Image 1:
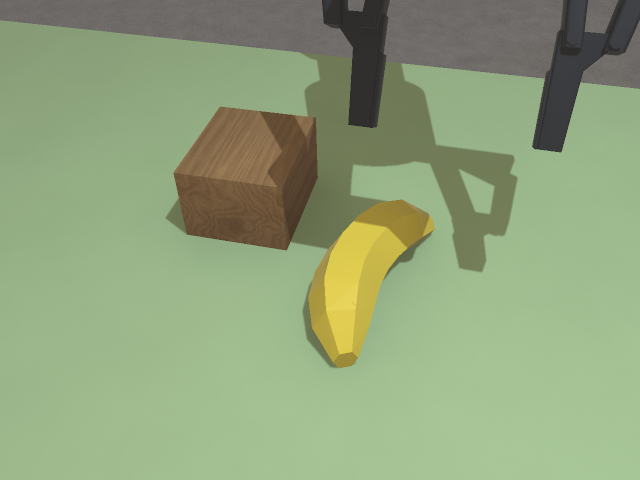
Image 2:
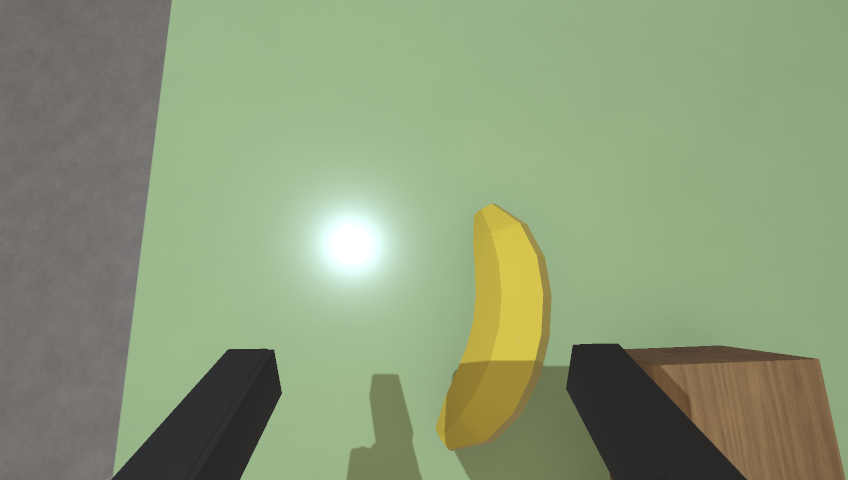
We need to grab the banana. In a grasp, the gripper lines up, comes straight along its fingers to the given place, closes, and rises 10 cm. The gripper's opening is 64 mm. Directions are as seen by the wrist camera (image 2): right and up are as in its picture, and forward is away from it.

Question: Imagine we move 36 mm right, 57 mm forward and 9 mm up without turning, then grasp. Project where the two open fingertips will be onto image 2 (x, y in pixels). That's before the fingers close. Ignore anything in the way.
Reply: (435, 293) and (605, 290)

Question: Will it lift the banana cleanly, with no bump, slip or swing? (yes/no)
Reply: no

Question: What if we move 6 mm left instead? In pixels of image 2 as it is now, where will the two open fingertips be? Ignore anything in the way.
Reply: (253, 371) and (543, 366)

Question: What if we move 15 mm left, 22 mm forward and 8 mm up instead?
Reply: (258, 314) and (484, 311)

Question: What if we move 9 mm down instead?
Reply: (278, 411) and (568, 407)

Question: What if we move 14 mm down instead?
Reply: (278, 436) and (568, 432)
